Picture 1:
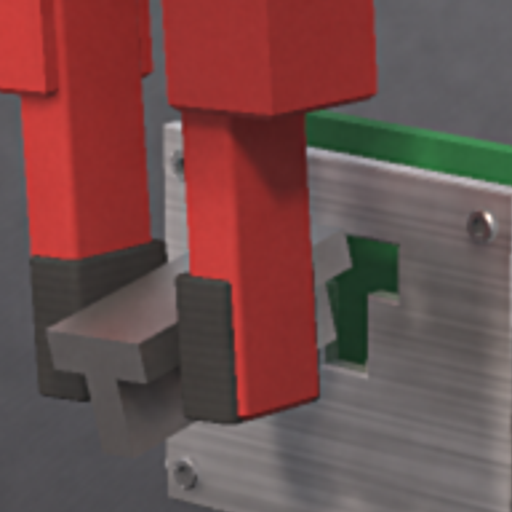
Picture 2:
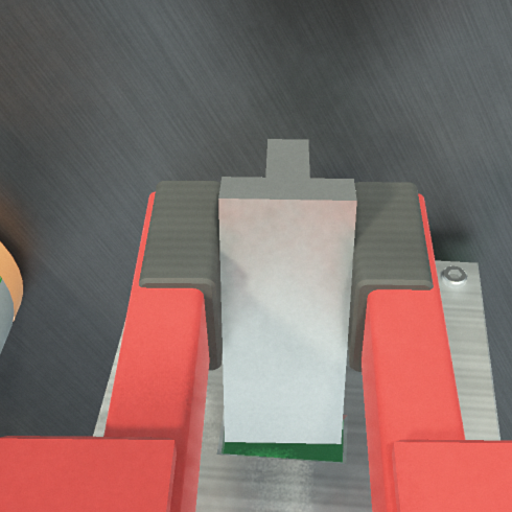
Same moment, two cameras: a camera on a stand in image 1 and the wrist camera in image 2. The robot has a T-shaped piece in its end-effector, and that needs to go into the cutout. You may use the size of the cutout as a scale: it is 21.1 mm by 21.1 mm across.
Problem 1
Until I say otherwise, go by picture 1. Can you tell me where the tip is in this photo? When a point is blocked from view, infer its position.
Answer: (309, 279)

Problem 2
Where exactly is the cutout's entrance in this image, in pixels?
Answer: (343, 302)

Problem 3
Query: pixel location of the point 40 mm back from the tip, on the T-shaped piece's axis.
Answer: (129, 382)

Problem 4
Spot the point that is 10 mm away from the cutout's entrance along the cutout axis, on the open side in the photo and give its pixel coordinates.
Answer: (300, 314)

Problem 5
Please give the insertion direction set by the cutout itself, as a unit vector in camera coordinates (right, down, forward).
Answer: [0.58, -0.21, 0.78]

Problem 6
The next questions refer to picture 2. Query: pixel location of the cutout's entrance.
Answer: (286, 404)

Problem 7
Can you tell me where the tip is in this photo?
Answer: (283, 402)

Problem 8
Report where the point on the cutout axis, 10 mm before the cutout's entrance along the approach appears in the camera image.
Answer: (286, 370)

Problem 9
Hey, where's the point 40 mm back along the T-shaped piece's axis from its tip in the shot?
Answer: (287, 198)

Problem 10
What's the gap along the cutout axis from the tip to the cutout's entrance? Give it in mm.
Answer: 8 mm

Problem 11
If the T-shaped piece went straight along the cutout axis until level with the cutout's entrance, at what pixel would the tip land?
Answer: (283, 428)

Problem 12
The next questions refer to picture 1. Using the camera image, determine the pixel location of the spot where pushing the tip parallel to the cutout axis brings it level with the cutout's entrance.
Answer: (344, 270)

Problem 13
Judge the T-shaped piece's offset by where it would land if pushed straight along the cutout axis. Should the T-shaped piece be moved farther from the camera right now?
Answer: Yes

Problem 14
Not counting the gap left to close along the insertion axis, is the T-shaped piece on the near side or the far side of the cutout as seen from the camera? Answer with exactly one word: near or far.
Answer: near

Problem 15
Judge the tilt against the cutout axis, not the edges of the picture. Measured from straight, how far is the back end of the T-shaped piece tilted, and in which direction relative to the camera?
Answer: 4°, away from the camera

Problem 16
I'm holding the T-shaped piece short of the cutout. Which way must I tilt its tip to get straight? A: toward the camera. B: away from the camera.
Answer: B

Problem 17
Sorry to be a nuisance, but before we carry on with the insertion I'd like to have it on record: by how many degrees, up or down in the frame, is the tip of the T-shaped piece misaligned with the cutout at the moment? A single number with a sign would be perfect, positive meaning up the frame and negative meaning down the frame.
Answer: +11°

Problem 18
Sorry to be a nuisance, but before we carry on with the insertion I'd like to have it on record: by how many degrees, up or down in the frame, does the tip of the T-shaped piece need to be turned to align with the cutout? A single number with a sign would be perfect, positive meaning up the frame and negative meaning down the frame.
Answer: -11°

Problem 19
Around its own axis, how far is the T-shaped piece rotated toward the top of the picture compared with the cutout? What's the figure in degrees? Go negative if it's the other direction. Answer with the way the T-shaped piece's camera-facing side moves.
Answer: 4

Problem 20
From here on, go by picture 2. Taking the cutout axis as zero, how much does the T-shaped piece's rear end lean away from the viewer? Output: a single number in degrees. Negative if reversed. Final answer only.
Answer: 12

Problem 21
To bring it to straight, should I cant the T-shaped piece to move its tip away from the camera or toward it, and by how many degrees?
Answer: Tip away from the camera, 12°

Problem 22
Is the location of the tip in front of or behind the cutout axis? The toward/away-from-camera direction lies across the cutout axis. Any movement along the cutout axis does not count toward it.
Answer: In front

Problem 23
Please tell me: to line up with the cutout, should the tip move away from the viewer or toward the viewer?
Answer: Away
